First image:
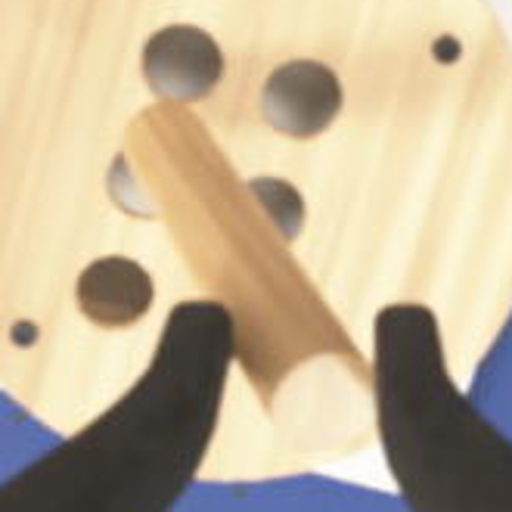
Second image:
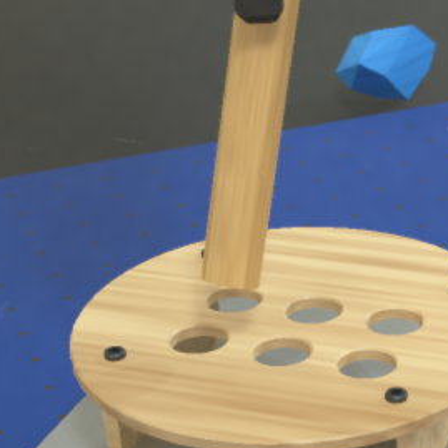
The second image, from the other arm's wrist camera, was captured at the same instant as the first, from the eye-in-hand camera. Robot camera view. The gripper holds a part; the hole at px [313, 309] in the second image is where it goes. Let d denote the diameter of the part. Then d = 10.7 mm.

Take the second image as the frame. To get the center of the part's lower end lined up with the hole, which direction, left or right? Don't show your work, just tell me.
Right
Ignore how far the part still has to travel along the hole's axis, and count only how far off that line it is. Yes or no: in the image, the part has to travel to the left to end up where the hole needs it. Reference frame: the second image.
No
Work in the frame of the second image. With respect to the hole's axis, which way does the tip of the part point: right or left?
Left
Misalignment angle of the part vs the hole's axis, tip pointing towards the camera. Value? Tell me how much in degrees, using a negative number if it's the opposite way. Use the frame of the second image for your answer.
16
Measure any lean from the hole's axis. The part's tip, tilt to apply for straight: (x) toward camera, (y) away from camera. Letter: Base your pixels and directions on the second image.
y
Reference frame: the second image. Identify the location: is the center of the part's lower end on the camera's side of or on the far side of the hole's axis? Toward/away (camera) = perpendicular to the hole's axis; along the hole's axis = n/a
Camera's side
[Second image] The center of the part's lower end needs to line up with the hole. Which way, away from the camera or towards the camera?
Away
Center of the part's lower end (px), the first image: (163, 139)
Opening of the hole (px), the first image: (266, 214)
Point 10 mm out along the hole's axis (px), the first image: (267, 235)
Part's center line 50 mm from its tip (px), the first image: (288, 342)
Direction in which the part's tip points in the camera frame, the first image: [-0.33, -0.41, 0.85]
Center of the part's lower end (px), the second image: (230, 282)
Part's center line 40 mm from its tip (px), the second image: (260, 56)
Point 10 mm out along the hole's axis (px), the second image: (310, 262)
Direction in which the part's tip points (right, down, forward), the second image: [-0.18, 0.94, 0.29]
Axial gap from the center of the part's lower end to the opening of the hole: 12.6 mm
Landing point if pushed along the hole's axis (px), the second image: (236, 342)
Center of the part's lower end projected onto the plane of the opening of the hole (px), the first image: (168, 117)
